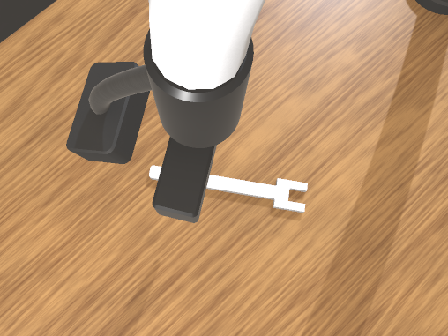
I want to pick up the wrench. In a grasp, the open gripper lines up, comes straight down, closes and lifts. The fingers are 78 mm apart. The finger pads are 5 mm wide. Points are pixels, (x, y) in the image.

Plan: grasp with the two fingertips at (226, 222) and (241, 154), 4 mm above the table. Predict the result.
It's held firmly, and lifts cleanly.
